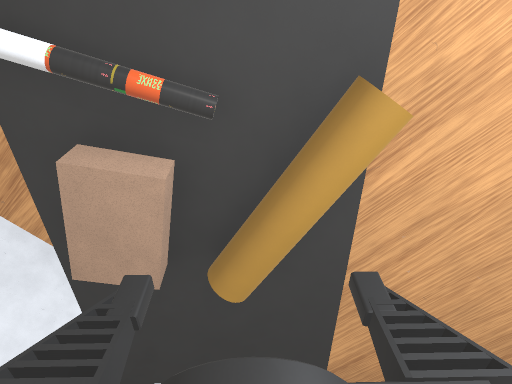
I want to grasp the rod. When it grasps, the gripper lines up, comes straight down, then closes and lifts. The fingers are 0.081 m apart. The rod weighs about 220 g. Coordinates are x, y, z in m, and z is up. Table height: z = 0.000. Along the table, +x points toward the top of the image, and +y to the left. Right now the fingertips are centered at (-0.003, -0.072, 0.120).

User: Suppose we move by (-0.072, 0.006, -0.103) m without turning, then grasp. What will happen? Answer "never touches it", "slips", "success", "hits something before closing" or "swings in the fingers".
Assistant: swings in the fingers
